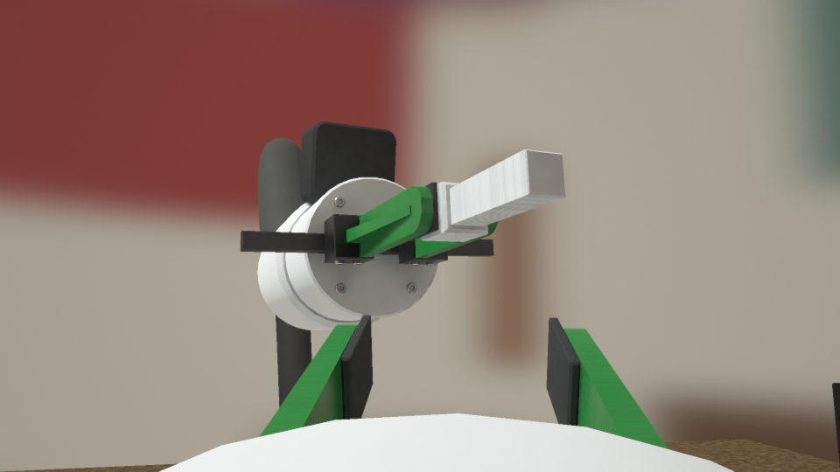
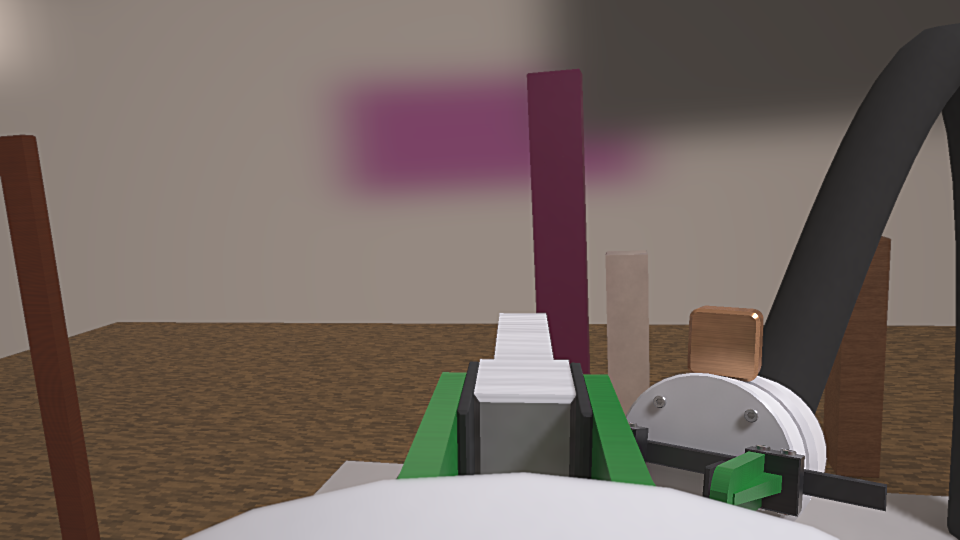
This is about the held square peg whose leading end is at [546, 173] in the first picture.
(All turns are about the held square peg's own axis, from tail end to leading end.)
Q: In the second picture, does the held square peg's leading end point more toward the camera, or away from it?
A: Away
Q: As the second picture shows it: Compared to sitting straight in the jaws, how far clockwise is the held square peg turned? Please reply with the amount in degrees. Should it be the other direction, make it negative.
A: 0.0
